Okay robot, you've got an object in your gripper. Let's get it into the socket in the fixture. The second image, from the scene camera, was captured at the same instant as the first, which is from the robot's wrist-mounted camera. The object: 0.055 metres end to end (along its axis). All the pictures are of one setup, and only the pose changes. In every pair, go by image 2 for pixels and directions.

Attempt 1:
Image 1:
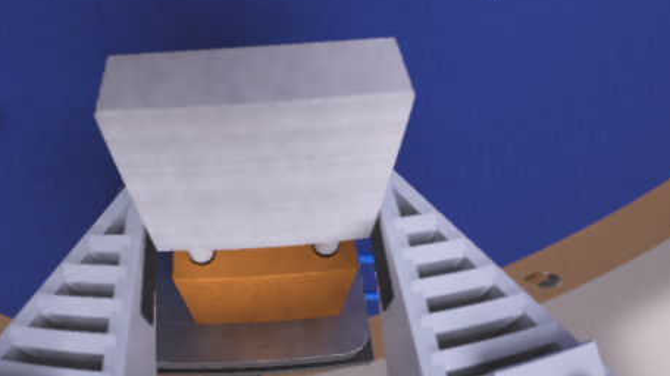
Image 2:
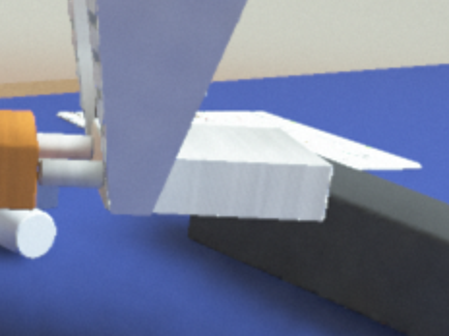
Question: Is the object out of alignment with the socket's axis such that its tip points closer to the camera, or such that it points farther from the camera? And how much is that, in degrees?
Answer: 0°
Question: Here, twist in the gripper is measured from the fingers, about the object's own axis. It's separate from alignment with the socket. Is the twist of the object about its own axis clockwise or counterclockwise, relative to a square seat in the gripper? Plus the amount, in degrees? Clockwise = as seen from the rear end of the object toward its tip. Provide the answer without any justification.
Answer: 0°
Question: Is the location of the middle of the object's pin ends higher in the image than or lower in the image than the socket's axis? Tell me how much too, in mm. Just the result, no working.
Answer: 0.0 mm
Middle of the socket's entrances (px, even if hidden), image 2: (33, 158)
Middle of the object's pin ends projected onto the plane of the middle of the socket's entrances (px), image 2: (33, 158)

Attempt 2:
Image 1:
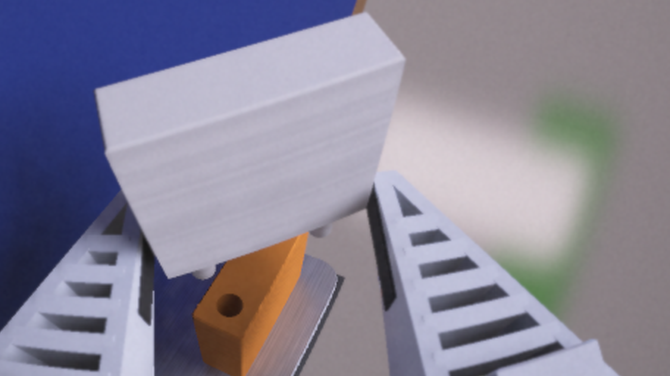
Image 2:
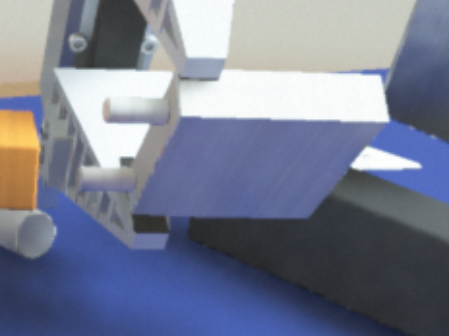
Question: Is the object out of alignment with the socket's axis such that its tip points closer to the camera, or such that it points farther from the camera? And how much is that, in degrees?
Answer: Closer, 7°
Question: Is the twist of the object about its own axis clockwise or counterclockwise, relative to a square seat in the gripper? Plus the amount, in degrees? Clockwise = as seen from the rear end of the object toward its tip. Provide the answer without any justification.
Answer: Counterclockwise, 18°
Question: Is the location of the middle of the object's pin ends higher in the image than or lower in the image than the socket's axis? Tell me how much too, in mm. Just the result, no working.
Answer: Higher, 3.0 mm
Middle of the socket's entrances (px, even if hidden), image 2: (33, 158)
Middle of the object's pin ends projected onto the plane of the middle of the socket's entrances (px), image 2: (34, 143)

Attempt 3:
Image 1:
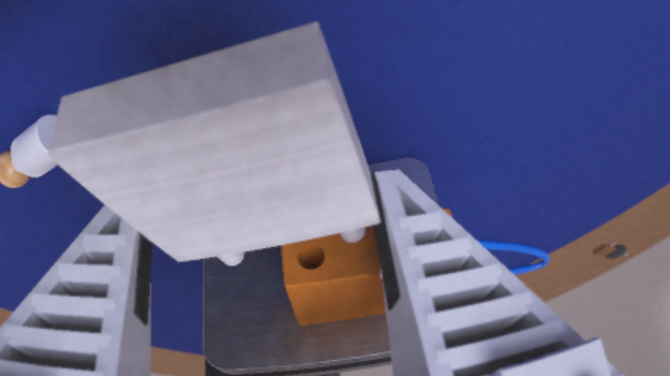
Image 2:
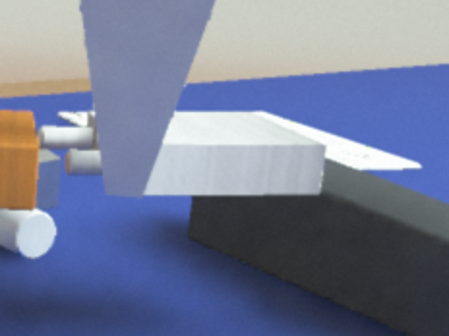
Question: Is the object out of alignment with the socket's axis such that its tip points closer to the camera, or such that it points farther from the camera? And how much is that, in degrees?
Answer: Closer, 10°
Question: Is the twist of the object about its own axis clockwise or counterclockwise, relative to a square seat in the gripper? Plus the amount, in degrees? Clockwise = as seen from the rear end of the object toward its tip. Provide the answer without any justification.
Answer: 0°
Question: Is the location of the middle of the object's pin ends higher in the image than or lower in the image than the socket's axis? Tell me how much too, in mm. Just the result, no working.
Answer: Higher, 1.9 mm
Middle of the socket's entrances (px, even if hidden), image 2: (33, 158)
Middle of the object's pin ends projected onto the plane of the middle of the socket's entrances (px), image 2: (30, 149)

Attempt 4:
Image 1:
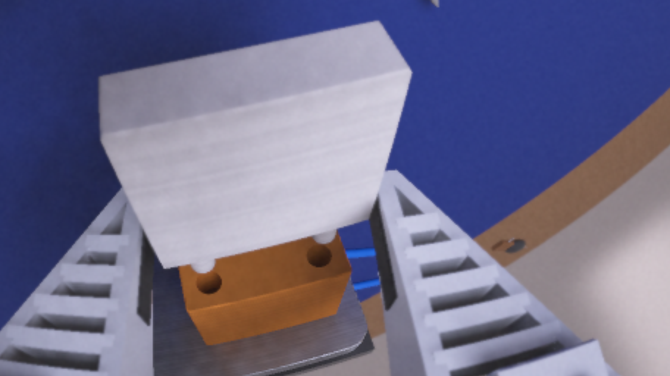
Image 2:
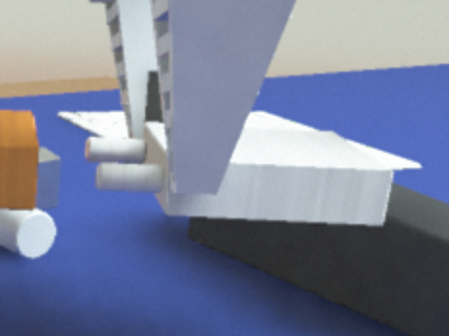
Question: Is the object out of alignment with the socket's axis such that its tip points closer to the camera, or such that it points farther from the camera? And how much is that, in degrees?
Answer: 0°
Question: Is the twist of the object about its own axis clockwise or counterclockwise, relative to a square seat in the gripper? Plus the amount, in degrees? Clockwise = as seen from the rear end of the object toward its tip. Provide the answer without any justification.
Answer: Counterclockwise, 11°
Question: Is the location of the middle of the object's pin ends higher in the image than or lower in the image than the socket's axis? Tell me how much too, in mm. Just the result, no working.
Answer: Lower, 0.3 mm
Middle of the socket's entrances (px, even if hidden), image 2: (33, 158)
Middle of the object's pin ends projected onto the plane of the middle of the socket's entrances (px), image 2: (33, 159)
